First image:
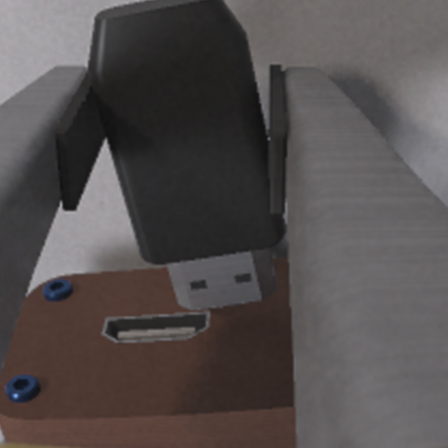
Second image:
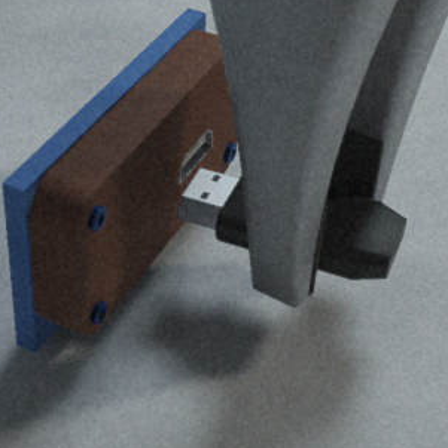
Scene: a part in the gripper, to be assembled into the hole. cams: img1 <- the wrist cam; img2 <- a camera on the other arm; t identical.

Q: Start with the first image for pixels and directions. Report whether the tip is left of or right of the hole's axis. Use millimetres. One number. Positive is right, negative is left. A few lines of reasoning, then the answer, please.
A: Tip at (227, 297), hole at (155, 328)
Gap along the axis ≈ 4.0 mm
Pushed straight in, it lands at (231, 320)
Its miss has a component of 76.5 px right
Scale that way ≈ 6.99 px/mm
Offset = 76.5 / 6.99 = 10.9 mm
Answer: +10.9

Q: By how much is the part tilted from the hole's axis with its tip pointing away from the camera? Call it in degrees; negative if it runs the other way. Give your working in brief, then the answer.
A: If it were straight, the part would be seen about 55° from end-on
It's seen about 56° from end-on
Its tail end leans 56 - 55 = 1° away from the camera, so its tip points toward the camera
Answer: -1

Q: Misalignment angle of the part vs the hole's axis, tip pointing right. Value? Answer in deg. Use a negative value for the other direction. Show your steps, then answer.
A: Tip at (227, 297)
30 mm back along its center line: (178, 100)
If it were straight, that would be at (197, 97)
The difference has a component of 18.8 px left
At about 8.08 px/mm, that's 18.8 / 8.08 = 2.3 mm
Its tail end leans asin(2.3 / 30) = 4° that way, so its tip points right
Answer: +4
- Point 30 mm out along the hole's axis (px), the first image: (115, 138)
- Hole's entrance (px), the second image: (196, 153)
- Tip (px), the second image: (190, 190)
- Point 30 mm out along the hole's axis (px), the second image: (330, 197)
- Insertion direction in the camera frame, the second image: [-0.89, -0.31, 0.34]
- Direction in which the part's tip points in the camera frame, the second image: [-0.92, -0.27, 0.28]
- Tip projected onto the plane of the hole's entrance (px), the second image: (172, 184)

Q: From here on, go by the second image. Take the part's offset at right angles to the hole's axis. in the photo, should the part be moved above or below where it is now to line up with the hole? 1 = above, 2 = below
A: 1
